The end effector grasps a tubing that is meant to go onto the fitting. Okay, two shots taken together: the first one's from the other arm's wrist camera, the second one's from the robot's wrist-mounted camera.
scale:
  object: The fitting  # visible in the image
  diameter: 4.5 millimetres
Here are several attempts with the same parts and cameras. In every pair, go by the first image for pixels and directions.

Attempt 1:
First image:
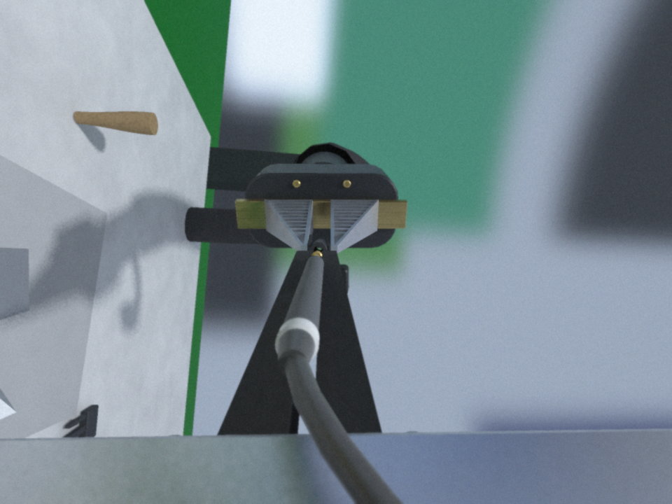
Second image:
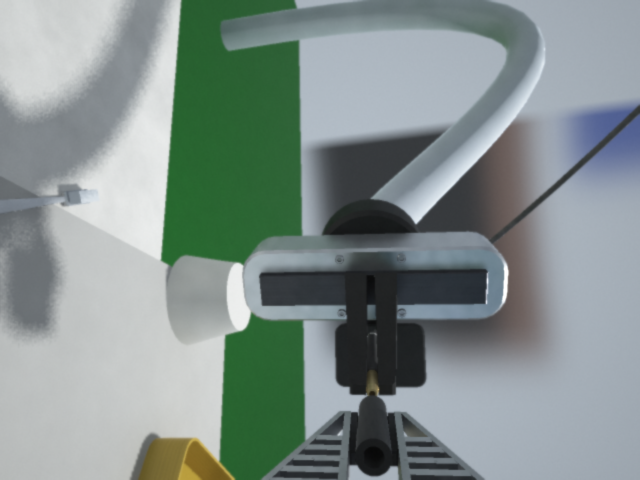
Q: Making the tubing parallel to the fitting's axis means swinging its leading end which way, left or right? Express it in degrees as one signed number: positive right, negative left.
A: 0
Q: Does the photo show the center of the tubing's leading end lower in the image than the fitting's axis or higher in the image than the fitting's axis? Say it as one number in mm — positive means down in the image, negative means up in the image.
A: 0
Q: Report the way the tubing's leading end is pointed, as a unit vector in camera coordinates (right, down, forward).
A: [0.02, 0.07, -1.00]

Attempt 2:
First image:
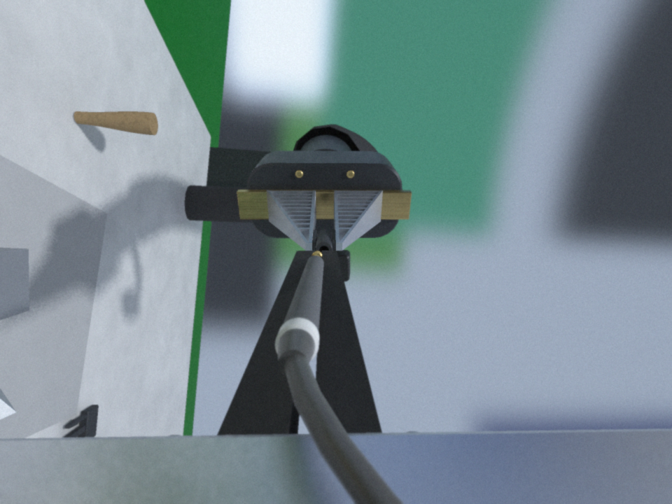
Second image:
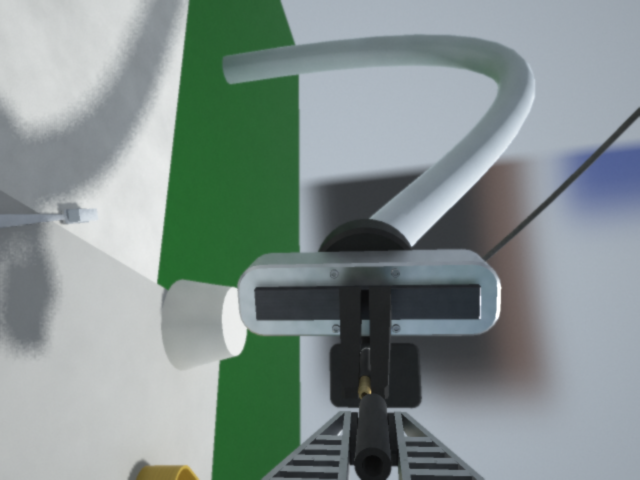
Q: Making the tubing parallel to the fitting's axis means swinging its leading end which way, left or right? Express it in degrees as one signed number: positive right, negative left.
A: -1
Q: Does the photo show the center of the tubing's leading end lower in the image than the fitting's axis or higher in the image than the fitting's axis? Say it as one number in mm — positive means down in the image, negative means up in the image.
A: 0
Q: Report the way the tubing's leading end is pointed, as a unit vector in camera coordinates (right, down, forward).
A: [0.03, 0.21, -0.98]

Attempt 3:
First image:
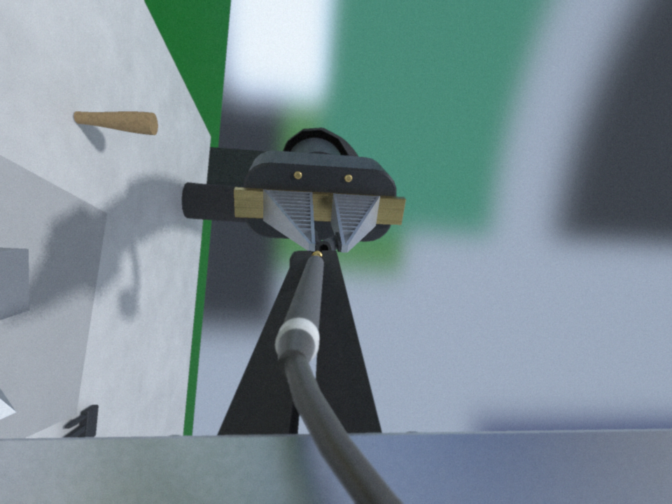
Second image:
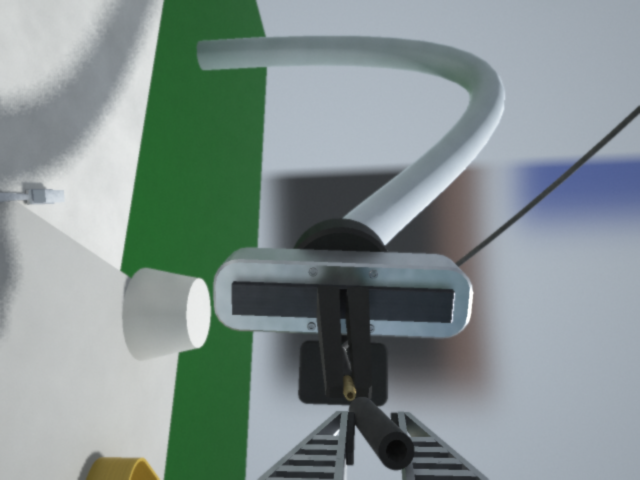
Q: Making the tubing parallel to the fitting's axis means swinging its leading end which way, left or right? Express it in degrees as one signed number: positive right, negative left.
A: 7
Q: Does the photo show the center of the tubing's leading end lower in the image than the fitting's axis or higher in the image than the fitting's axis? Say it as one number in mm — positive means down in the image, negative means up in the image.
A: 0
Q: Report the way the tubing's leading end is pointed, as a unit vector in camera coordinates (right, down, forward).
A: [-0.10, 0.08, -0.99]
